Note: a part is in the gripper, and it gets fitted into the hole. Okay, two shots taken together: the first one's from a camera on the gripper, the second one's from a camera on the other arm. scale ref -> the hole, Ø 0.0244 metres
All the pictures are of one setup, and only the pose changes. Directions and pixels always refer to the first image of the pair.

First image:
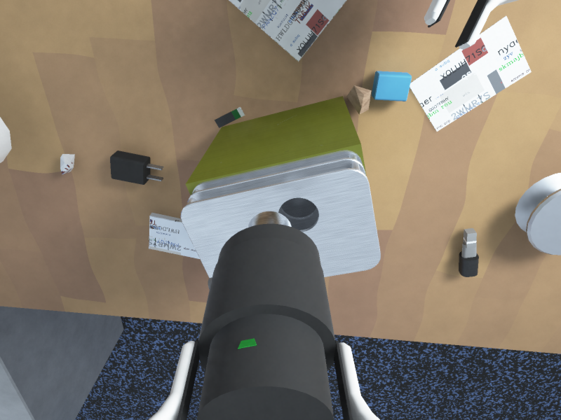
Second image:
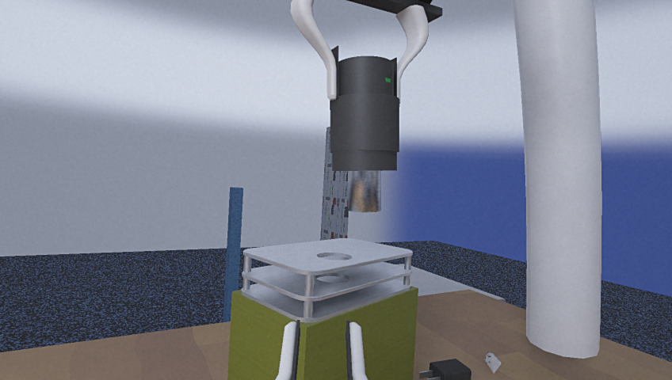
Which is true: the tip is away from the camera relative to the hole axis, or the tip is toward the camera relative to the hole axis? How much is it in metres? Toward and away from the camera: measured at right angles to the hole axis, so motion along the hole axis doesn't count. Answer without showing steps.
toward, 0.011 m

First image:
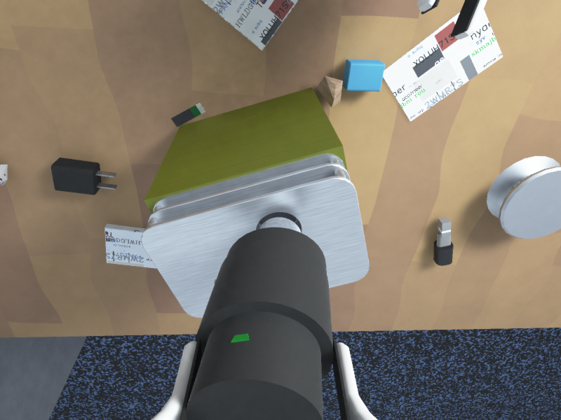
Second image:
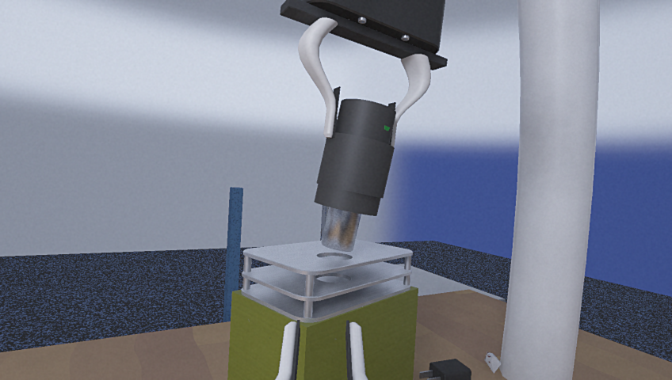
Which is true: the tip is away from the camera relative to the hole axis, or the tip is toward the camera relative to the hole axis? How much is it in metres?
toward, 0.002 m

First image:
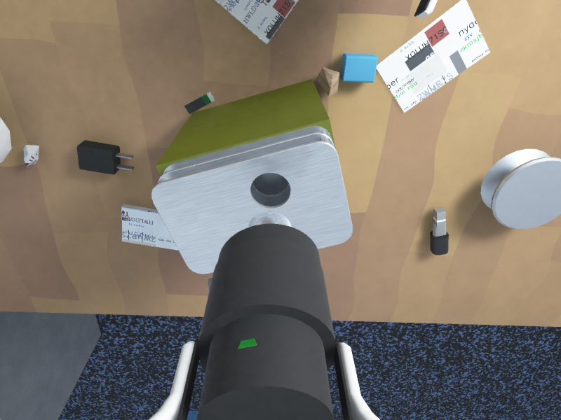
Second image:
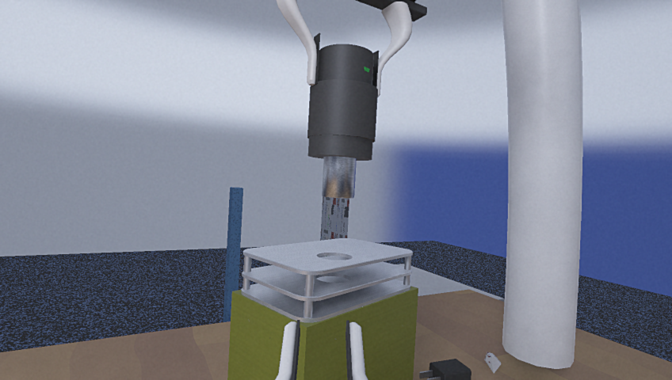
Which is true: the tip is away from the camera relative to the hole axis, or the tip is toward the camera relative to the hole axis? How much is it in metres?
0.000 m

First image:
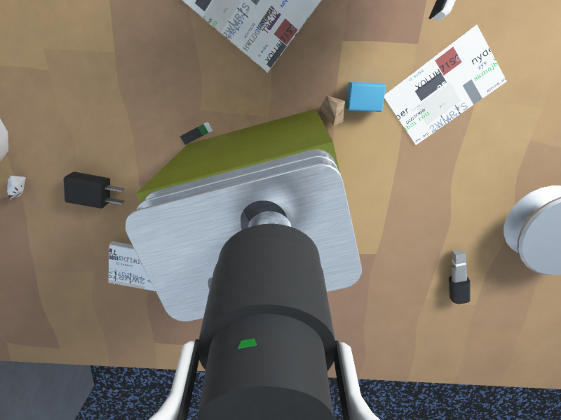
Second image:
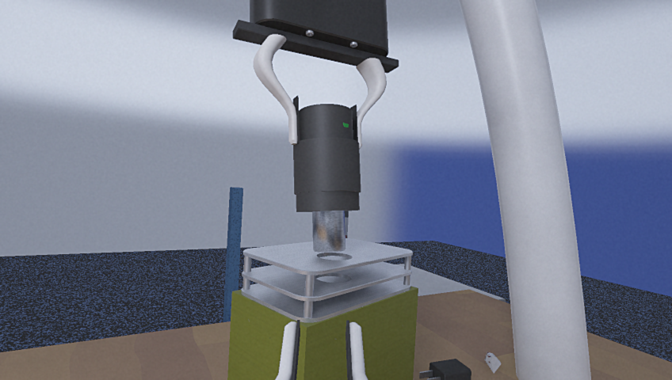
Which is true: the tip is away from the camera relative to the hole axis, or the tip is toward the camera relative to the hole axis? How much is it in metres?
away, 0.001 m
